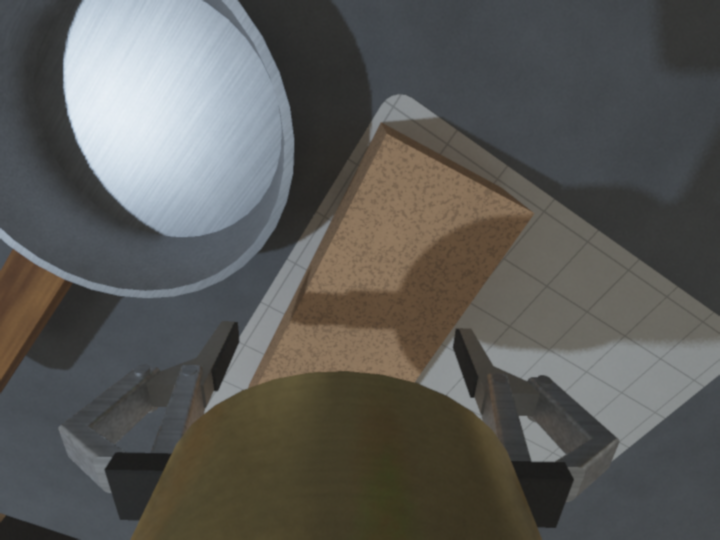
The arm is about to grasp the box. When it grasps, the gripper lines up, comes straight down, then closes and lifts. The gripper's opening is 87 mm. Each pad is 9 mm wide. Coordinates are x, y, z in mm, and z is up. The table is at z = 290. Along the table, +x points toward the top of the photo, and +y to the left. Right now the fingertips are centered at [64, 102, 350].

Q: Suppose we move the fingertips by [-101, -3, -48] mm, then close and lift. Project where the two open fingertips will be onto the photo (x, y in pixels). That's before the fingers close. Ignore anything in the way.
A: [283, 427] and [425, 430]

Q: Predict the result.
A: A finger catches its edge, and pushes it aside.

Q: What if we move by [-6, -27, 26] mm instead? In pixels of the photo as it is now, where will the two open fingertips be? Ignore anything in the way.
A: [299, 387] and [544, 394]
